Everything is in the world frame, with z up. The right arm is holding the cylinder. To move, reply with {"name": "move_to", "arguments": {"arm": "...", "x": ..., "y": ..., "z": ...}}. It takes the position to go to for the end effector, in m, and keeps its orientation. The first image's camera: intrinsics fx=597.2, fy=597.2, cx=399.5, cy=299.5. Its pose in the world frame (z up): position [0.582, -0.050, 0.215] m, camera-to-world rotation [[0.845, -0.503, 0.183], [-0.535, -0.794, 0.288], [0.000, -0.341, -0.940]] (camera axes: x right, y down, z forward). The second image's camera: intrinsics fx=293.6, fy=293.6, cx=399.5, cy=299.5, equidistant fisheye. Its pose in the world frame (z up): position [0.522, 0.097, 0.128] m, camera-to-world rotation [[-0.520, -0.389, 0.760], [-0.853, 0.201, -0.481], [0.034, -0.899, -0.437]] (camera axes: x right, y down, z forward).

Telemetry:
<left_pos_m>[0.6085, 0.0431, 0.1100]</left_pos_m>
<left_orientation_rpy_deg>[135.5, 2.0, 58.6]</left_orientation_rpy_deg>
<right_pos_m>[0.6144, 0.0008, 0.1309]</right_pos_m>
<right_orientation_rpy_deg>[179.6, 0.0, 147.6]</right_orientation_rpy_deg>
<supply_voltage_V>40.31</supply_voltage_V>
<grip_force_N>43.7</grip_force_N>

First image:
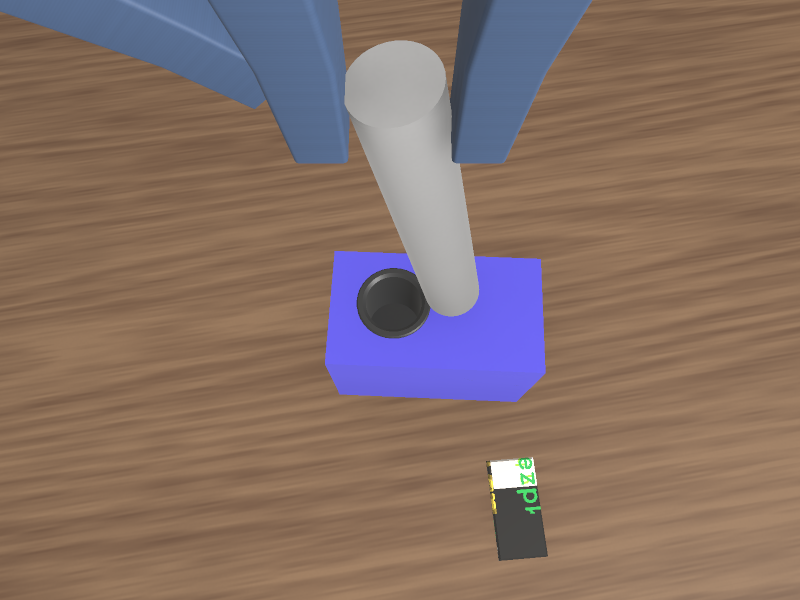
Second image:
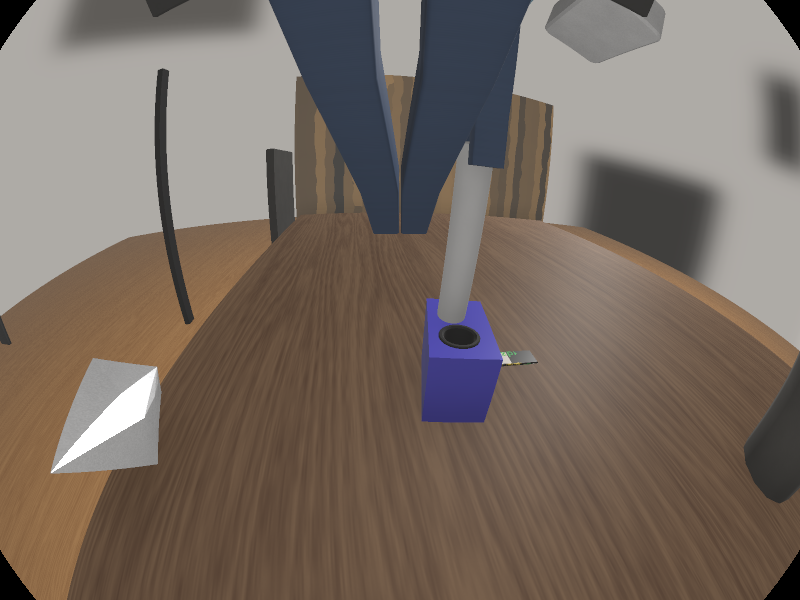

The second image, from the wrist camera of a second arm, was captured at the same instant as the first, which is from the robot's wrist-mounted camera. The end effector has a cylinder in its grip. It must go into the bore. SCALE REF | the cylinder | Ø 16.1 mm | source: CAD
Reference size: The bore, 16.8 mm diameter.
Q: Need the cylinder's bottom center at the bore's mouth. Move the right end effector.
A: {"name": "move_to", "arguments": {"arm": "right", "x": 0.5985, "y": 0.0079, "z": 0.1281}}

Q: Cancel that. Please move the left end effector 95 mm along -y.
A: {"name": "move_to", "arguments": {"arm": "left", "x": 0.6085, "y": -0.0519, "z": 0.1100}}

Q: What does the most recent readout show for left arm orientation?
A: [135.5, 2.0, 58.6]
